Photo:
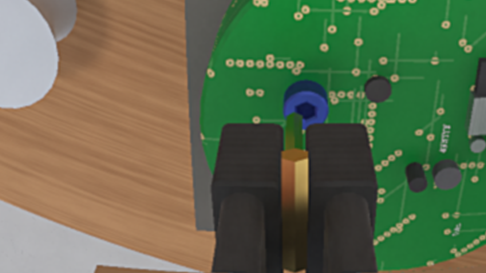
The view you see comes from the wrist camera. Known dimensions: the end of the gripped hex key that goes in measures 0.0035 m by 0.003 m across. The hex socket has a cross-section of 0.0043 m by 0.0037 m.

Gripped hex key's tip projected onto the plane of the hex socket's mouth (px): [294, 101]

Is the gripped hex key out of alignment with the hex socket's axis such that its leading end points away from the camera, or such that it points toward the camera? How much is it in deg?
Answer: 7° away

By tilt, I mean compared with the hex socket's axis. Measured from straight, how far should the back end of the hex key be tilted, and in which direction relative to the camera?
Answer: 7°, away from the camera
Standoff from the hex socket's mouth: 6.6 mm
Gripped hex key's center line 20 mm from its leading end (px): [294, 173]

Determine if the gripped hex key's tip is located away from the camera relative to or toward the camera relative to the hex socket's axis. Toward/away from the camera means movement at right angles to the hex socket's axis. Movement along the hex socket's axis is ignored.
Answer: Toward

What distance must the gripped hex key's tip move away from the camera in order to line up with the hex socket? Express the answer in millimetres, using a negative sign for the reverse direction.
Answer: 2.4
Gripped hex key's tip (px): [294, 119]

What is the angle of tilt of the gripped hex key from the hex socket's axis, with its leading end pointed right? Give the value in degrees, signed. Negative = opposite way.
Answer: 0
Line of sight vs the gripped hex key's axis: 25°

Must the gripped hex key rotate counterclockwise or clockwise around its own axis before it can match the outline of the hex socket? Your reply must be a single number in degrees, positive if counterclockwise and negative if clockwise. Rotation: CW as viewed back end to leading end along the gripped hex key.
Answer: -2
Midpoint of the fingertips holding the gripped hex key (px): [294, 179]
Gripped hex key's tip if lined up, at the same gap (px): [306, 130]
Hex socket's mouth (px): [305, 112]
